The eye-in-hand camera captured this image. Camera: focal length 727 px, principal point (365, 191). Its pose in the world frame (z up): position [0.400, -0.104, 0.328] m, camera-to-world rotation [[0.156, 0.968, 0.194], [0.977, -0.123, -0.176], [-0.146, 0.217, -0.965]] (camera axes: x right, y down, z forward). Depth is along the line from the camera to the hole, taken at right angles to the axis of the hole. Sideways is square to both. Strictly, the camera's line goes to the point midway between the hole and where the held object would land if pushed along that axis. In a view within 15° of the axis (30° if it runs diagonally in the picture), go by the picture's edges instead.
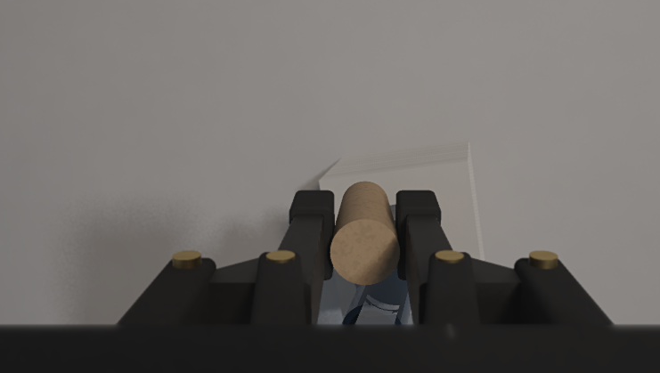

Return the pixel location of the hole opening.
(372, 334)
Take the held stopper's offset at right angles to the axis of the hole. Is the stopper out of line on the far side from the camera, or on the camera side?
On the camera side, 36 mm.
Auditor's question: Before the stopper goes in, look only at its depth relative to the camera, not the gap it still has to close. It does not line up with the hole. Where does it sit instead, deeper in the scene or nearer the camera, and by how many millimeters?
Nearer the camera, 36 mm
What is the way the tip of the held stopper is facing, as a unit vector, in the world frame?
[-0.06, -0.14, -0.99]
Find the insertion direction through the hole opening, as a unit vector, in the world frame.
[0.00, 0.00, -1.00]
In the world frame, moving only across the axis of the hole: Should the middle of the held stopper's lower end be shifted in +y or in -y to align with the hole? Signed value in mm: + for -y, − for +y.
5
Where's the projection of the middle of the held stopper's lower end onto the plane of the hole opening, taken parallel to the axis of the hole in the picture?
(369, 196)
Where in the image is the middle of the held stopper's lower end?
(365, 203)
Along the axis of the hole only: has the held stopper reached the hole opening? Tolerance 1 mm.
no
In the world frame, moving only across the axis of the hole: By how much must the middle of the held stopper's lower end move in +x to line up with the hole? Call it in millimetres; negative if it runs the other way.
39
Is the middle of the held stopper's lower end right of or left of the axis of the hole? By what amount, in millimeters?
left, 15 mm
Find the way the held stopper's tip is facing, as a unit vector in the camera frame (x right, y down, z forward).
[0.00, -0.26, 0.97]
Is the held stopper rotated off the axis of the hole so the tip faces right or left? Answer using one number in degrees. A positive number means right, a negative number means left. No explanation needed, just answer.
-9
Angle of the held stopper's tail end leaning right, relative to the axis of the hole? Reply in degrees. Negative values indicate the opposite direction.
9
